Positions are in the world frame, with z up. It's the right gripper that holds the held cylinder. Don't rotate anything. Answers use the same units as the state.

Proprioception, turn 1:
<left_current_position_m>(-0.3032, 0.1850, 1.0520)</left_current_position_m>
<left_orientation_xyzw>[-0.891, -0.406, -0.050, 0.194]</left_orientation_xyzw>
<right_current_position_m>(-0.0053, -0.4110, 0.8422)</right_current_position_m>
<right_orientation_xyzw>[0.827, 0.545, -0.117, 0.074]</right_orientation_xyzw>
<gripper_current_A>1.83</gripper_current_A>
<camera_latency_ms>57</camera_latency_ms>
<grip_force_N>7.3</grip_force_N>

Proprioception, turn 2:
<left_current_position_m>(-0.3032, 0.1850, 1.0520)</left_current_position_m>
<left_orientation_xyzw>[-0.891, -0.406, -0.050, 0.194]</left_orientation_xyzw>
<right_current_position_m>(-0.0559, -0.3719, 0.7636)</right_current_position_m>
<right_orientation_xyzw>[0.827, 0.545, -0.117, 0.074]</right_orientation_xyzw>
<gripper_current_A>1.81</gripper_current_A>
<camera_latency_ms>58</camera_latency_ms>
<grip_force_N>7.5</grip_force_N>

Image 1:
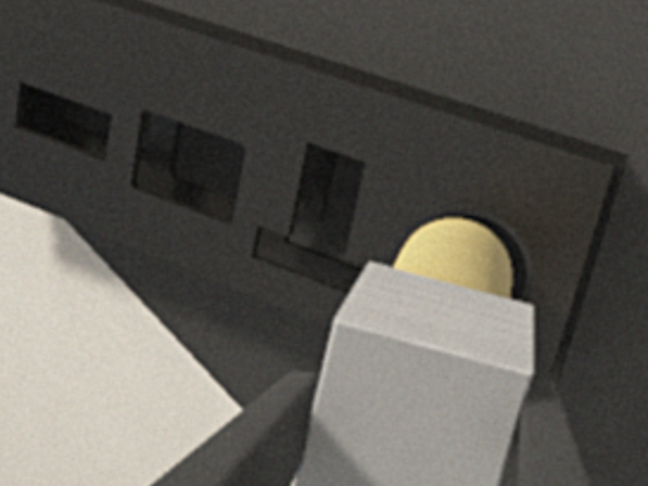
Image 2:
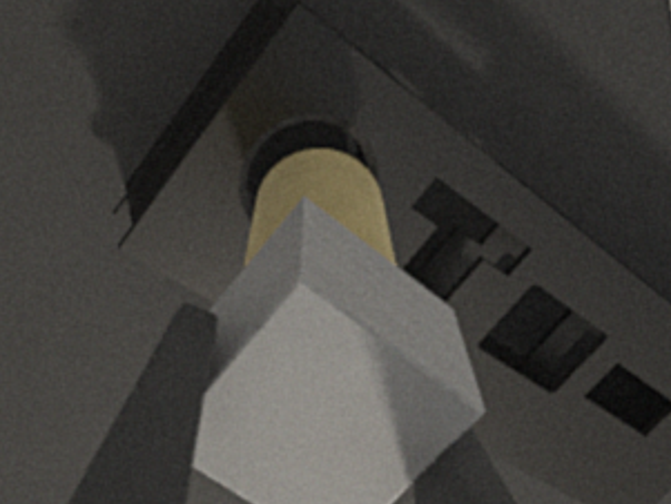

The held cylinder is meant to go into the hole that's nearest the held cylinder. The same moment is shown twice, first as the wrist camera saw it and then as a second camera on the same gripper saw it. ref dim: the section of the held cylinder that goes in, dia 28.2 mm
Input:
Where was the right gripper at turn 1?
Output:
(-0.0053, -0.4110, 0.8422)

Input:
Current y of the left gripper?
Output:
0.1850
